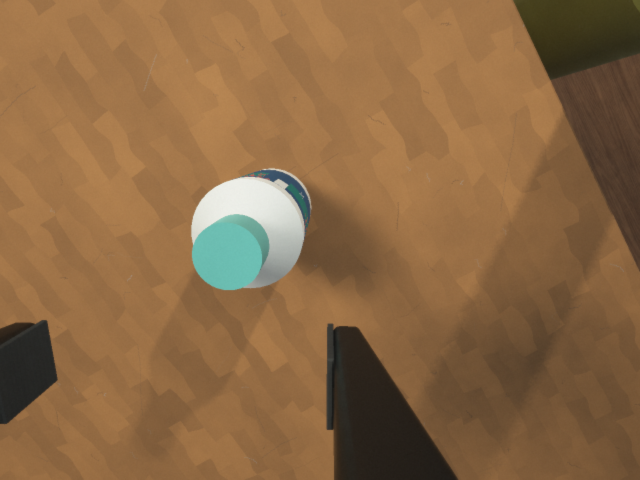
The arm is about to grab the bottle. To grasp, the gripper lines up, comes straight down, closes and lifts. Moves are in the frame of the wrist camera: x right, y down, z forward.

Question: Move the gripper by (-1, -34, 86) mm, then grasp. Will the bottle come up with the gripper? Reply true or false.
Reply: true

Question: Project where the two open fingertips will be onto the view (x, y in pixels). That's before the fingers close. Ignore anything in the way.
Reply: (174, 229) and (322, 230)
